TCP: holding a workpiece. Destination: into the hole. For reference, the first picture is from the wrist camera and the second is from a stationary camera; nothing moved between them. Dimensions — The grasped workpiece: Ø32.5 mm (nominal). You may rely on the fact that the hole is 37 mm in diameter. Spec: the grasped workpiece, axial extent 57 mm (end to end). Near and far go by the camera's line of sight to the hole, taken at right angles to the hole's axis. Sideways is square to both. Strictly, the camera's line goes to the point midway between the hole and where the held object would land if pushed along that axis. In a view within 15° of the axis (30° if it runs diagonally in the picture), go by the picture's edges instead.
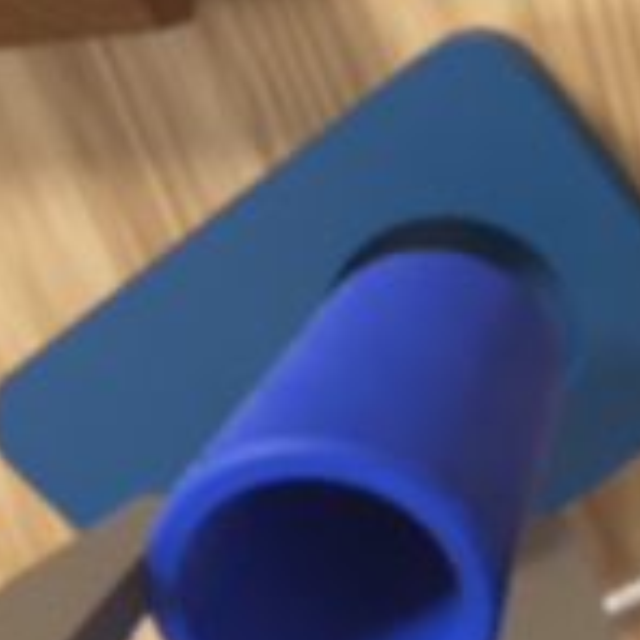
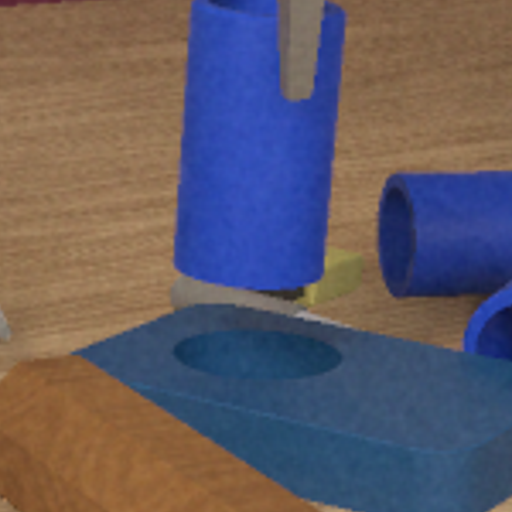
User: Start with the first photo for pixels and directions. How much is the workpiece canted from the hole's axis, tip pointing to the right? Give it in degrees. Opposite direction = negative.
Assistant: 1

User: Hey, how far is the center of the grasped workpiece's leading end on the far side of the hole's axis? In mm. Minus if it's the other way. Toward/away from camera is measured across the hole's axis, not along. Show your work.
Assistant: The first photo: tip at x=438, y=369, hole at x=453, y=339
The second photo: tip at x=248, y=267, hole at x=257, y=354
Let g be the gap along the axis, d the offset away from the first photo's camera, and s the offset to the right in the first photo
s ≈ -0.1 mm
In the first photo it looks 4.3 mm out along the axis: 0.36 g + 0.93 d = 4.3
In the second photo it looks 18.5 mm out along the axis: 0.96 g - 0.02 d + 0.29 s = 18.5
Solving: g = 19.2 mm, d = -2.8 mm
So: -2.8

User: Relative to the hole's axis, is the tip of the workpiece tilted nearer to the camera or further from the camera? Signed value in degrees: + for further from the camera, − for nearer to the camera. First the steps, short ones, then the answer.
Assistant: Tip at x=438, y=369
50 mm back along its center line: x=341, y=562
If it were straight, that would be at x=354, y=549
The difference has a component of 17.2 px further from the camera
At about 9.15 px/mm, that's 17.2 / 9.15 = 1.9 mm
Its tail end leans asin(1.9 / 50) = 2° that way, so its tip points nearer to the camera
So: -2
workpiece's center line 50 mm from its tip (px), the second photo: x=266, y=38
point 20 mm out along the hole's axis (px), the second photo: x=261, y=265
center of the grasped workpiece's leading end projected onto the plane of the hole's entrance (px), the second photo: x=244, y=353
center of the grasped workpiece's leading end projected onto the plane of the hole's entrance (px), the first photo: x=460, y=323

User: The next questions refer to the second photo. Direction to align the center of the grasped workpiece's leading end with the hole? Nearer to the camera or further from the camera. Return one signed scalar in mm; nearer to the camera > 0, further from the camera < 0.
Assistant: 0.1
